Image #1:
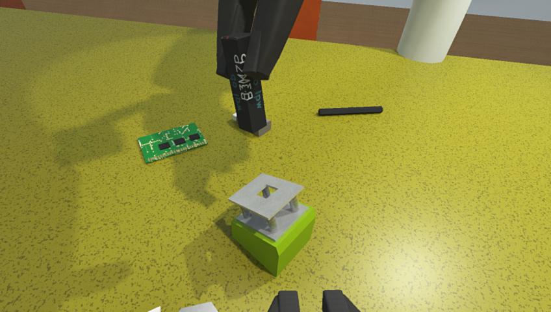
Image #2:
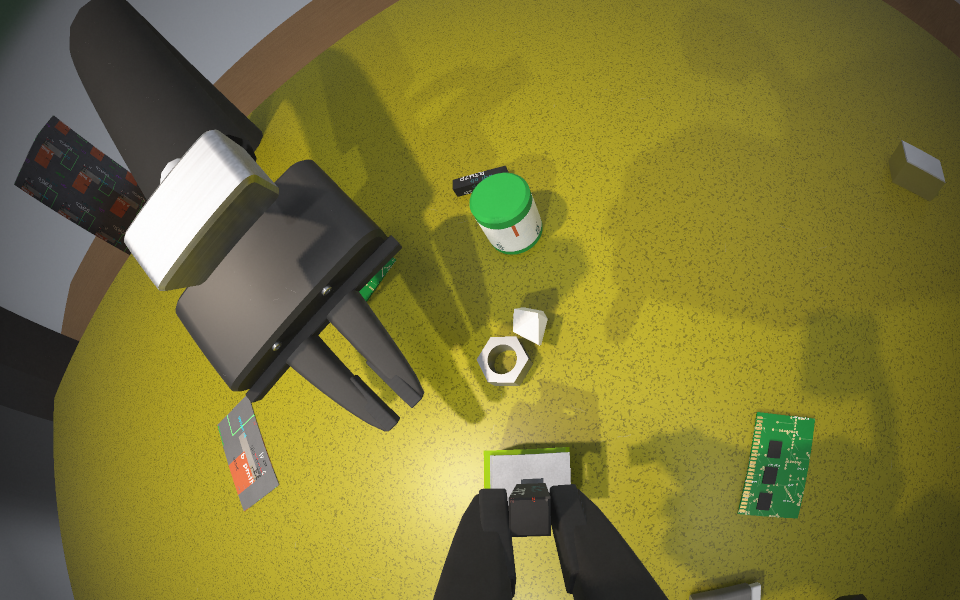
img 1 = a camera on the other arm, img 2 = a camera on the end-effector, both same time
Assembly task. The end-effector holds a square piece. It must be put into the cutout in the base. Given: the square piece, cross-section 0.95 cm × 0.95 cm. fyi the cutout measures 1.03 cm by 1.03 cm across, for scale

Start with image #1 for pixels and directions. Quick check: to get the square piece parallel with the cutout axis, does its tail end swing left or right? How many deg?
Left, 6°
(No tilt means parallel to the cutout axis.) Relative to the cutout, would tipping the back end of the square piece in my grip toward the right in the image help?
No
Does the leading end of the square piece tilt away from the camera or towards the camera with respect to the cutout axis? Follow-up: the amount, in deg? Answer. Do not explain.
Away, 8°
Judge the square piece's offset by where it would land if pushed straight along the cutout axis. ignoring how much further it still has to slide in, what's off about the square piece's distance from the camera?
it's too close
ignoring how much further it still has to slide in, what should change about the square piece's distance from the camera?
make it farther
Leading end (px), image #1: (253, 127)
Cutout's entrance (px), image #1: (266, 191)
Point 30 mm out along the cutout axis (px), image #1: (252, 146)
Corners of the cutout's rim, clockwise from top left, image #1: (254, 193), (266, 184), (278, 188), (266, 198)
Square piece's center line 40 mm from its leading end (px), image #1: (238, 38)
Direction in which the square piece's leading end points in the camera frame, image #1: [0.10, 0.82, 0.57]
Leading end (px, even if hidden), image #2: (531, 497)
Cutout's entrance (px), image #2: (532, 490)
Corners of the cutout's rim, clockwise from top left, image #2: (520, 479), (543, 478), (544, 500), (521, 501)
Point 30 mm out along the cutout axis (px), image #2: (547, 497)
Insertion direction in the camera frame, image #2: [-0.04, 0.38, 0.92]
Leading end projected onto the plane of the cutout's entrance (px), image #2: (514, 486)
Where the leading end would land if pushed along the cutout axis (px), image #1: (273, 196)
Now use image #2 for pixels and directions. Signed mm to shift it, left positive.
-7.9 mm
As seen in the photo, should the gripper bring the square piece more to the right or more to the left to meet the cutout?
It should bring it more to the right.
